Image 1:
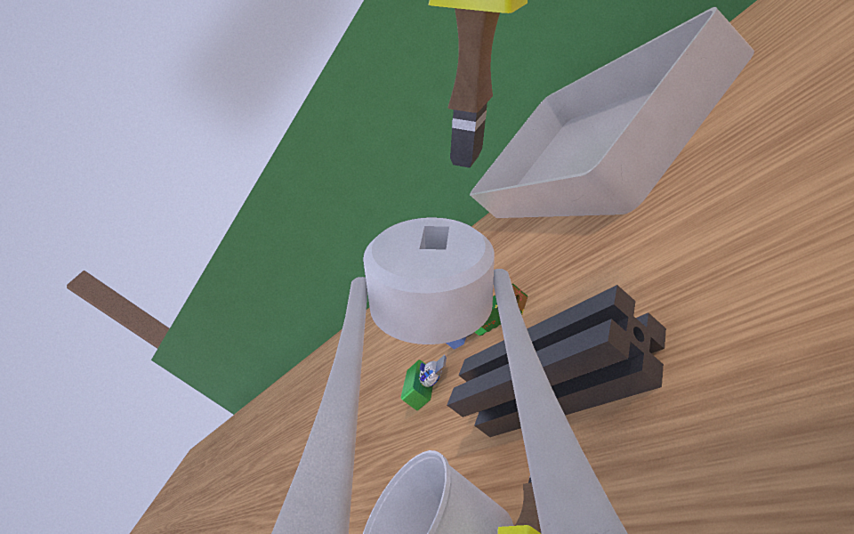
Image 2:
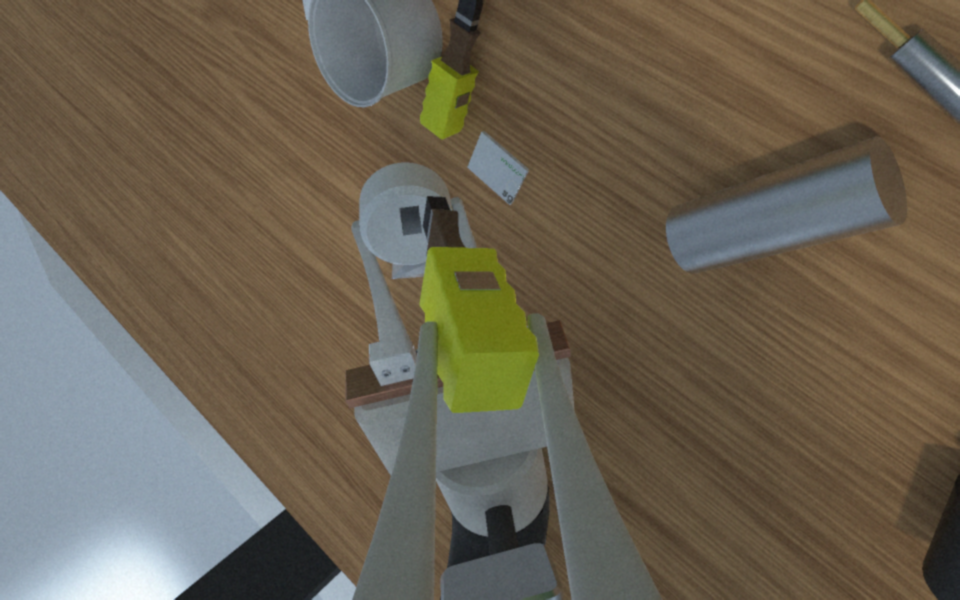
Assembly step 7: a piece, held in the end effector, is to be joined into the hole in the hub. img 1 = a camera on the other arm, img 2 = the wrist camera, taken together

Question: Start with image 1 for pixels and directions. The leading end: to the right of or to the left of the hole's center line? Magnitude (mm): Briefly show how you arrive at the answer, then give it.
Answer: Leading end at [465, 160], hole at [434, 237]
Gap along the axis ≈ 13.8 mm
Pushed straight in, it lands at [465, 212]
Its miss has a component of 31.4 px to the right
Scale that way ≈ 4.11 px/mm
Offset = 31.4 / 4.11 = 7.6 mm
So: right, 7.6 mm
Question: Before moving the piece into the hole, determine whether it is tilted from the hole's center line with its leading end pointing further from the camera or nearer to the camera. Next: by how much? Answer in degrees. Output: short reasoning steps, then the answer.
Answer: If it were straight, the piece would be seen about 67° from end-on
It's seen about 68° from end-on
Its back end leans 68 - 67 = 1° further from the camera, so its leading end points nearer to the camera
So: nearer, 1°
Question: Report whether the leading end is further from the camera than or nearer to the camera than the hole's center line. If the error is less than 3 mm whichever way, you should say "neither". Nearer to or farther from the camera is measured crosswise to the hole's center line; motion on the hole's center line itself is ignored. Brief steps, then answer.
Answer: Image 1: leading end at [465, 160], hole at [434, 237]
Image 2: leading end at [432, 208], hole at [410, 220]
Let g be the gap along the axis, d the offset away from image 1's camera, and s the offset to the right in image 1
s ≈ 7.6 mm
In image 1 it looks 17.8 mm out along the axis: 0.85 g + 0.52 d - 0.02 s = 17.8
In image 2 it looks -2.9 mm out along the axis: 0.55 g - 0.83 d - 0.08 s = -2.9
Solving: g = 13.8 mm, d = 11.9 mm
So: further
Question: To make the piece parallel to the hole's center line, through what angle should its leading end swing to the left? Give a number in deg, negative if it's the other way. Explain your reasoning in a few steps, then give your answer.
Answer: Leading end at [465, 160]
30 mm back along its center line: [478, 23]
If it were straight, that would be at [466, 23]
The difference has a component of 12.2 px to the right
At about 4.89 px/mm, that's 12.2 / 4.89 = 2.5 mm
Its back end leans asin(2.5 / 30) = 5° that way, so its leading end points to the left
So: -5
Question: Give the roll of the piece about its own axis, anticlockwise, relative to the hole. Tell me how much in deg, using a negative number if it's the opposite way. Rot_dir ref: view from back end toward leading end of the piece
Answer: -14
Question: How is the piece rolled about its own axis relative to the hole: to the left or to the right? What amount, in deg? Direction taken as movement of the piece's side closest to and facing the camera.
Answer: left, 14°
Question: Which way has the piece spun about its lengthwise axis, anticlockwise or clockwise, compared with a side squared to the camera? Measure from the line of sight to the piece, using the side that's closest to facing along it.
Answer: clockwise
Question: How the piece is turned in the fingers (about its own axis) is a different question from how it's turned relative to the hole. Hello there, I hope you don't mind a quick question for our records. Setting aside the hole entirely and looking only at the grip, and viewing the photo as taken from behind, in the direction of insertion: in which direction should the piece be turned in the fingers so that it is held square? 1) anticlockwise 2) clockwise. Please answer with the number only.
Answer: 1
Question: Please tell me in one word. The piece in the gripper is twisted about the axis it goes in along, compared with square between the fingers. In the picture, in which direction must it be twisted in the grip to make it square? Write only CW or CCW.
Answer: CCW
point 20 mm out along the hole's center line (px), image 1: [431, 157]
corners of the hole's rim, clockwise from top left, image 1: [424, 226], [449, 226], [446, 249], [419, 248]
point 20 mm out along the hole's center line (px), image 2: [415, 259]
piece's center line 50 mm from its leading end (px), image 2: [473, 323]
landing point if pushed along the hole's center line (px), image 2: [428, 183]
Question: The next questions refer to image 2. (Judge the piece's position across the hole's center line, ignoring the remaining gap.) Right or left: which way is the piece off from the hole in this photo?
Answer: It's off to the right.
